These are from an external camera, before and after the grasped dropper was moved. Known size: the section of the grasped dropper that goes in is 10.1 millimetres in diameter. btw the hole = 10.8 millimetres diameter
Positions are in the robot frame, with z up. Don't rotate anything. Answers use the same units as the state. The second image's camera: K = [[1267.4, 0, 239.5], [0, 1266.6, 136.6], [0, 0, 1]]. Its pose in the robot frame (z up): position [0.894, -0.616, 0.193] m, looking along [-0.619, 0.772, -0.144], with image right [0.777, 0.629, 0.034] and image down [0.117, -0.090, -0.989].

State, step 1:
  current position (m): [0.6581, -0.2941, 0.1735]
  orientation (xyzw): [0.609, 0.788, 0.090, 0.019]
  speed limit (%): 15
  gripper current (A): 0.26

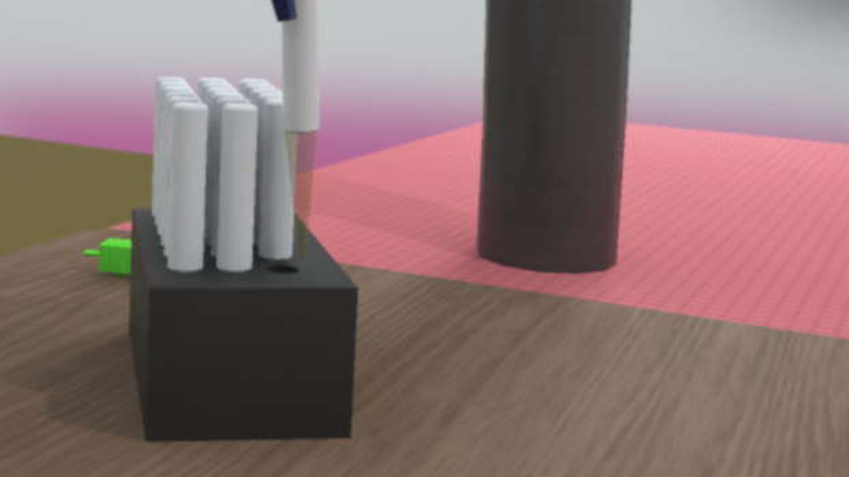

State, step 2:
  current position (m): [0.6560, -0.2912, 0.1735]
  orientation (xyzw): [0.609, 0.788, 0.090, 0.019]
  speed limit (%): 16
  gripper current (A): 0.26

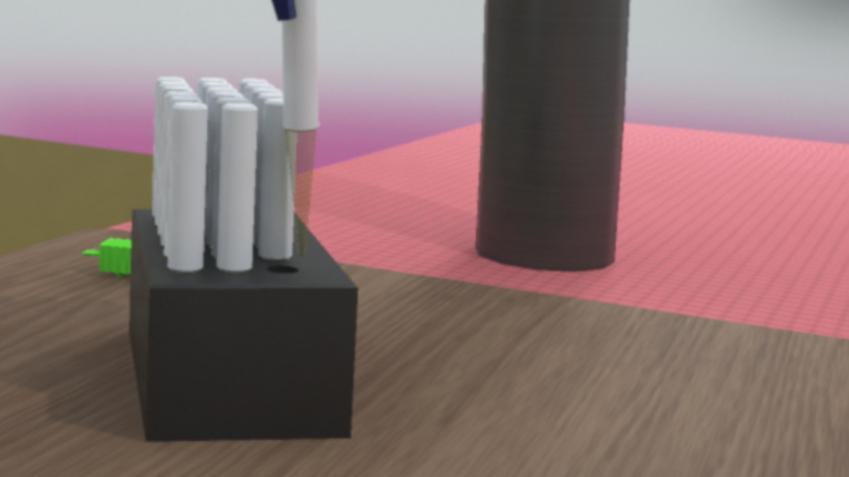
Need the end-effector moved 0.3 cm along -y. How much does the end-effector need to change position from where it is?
[0.0000, -0.0030, 0.0000]
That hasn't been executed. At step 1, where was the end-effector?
[0.6581, -0.2941, 0.1735]
